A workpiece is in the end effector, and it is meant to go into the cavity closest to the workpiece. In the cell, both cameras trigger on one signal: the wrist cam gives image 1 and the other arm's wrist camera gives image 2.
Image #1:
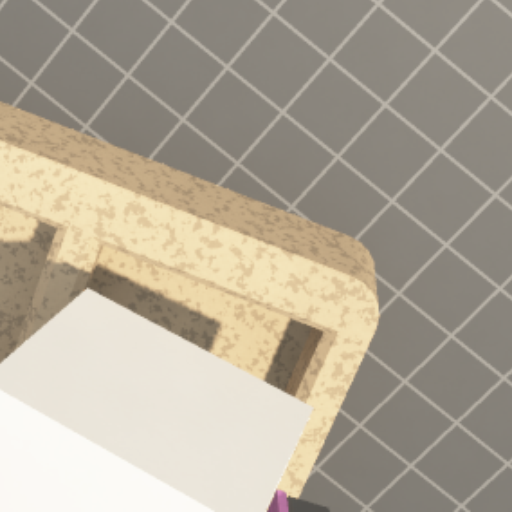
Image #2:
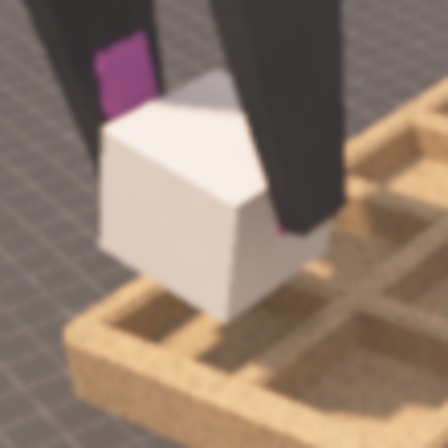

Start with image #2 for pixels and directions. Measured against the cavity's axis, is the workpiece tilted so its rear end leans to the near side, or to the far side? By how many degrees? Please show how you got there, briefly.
If it were straight, the workpiece would be seen about 60° from end-on
It's seen about 52° from end-on
Its rear end leans 60 - 52 = 8° to the near side, so its leading end points to the far side
Answer: 8° to the near side
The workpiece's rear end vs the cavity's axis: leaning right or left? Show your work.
Leading end at (215, 250)
30 mm back along its center line: (225, 139)
If it were straight, that would be at (202, 129)
The difference has a component of 22.2 px right
At about 4.67 px/mm, that's 22.2 / 4.67 = 4.8 mm
Its rear end leans asin(4.8 / 30) = 9° that way, so its leading end points left
Answer: Right
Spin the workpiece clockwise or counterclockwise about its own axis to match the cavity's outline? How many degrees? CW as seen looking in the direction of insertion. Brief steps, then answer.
Across its leading end, its midline runs from (155, 214) to (277, 287)
Matched to the cavity, that would run from (155, 214) to (277, 286)
So it's rolled about 0°
Answer: 0°
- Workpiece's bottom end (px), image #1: (155, 447)
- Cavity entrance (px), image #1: (171, 391)
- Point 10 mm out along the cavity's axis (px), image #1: (162, 426)
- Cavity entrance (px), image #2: (221, 307)
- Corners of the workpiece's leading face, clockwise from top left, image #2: (100, 247), (207, 183), (326, 252), (224, 324)
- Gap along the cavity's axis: 15.5 mm
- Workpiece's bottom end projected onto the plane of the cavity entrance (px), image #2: (221, 307)
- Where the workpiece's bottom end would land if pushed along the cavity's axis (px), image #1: (170, 391)
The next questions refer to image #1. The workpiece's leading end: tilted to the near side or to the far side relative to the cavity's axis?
Far side
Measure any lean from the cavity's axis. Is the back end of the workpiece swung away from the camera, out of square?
No
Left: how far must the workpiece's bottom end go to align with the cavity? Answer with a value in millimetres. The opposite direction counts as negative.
-0.1
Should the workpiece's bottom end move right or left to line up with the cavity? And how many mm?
0.1 mm right
